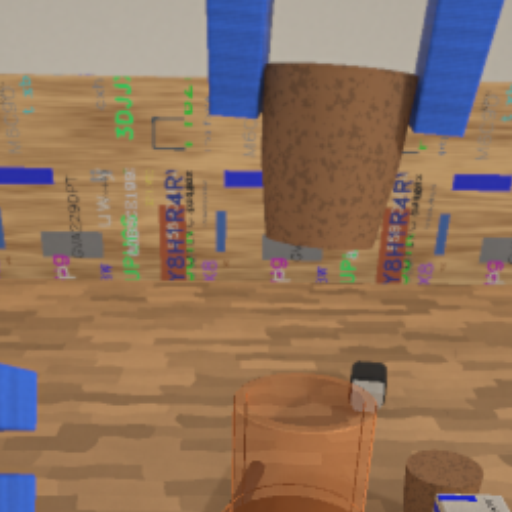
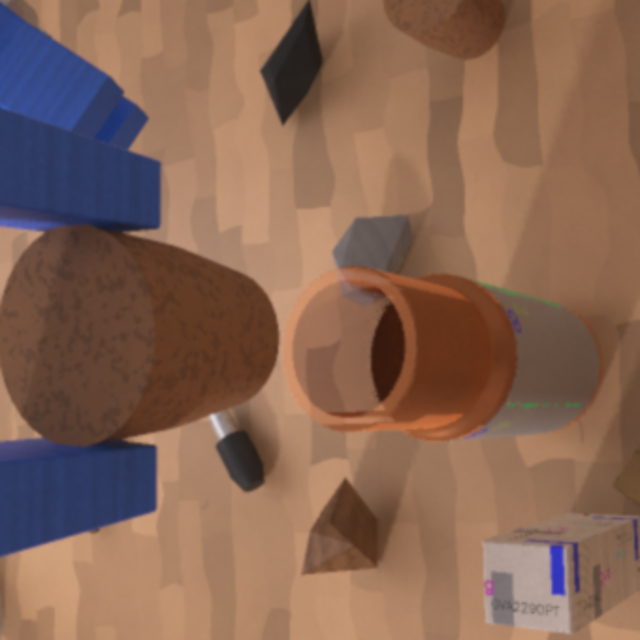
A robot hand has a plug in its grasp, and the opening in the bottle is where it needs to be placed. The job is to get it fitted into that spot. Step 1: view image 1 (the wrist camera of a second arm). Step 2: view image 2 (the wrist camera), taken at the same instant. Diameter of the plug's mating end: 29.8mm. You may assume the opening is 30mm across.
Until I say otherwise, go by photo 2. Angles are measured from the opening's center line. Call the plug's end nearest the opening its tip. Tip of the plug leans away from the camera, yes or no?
Yes
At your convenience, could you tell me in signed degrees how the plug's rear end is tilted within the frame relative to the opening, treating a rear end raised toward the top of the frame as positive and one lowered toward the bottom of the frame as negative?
-3°
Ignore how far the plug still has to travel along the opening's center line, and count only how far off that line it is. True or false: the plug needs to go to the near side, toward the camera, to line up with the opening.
False
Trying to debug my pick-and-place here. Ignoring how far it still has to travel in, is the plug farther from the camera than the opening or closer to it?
Closer
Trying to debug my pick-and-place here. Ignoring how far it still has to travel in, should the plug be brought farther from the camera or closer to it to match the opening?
Farther
